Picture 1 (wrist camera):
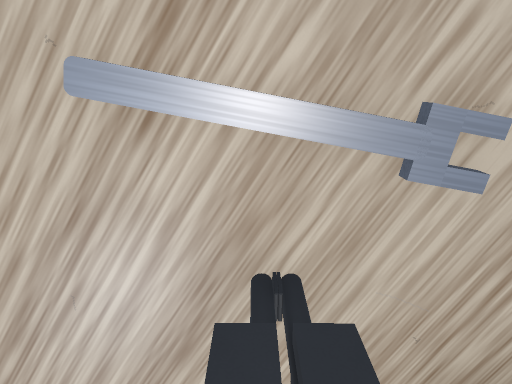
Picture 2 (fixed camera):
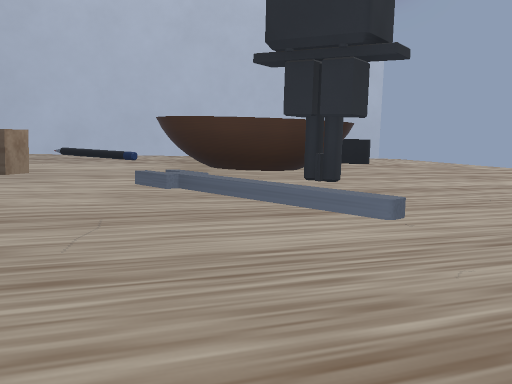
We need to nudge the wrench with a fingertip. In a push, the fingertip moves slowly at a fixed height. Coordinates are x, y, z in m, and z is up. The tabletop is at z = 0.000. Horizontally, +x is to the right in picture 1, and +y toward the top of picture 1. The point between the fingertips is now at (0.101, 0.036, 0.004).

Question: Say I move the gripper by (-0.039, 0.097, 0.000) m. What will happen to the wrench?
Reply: It slides, and turns clockwise by about 20° (seen from above).

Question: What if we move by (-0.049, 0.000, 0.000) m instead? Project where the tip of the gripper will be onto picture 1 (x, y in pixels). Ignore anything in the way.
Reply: (164, 284)

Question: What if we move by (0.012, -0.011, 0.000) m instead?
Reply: (301, 305)
